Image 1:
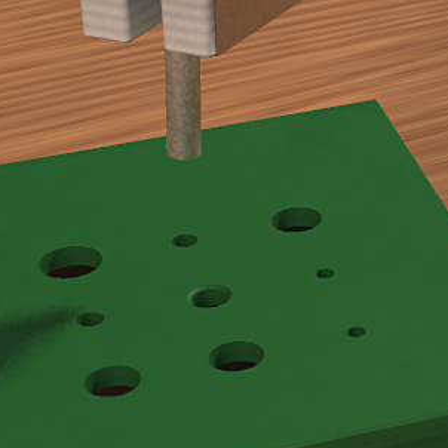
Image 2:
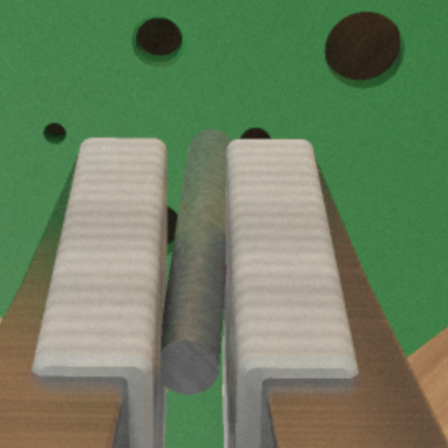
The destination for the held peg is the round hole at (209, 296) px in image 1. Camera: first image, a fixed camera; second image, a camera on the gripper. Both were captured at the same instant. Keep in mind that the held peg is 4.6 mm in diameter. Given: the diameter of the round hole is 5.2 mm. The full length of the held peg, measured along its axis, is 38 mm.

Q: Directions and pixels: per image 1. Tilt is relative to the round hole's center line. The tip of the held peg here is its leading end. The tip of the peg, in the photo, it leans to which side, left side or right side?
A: left

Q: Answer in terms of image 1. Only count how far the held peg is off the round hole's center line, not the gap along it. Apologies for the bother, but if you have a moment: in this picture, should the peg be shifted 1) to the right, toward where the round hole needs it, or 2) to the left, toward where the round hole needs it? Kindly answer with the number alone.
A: 1

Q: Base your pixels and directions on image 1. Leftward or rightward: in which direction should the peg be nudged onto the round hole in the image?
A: Rightward

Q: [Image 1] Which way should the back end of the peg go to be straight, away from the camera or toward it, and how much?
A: Toward the camera, 2.1 degrees.

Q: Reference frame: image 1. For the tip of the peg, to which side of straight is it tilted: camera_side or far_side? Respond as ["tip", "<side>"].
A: ["tip", "camera_side"]

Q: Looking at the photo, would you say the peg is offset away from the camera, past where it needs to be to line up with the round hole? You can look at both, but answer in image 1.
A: Yes
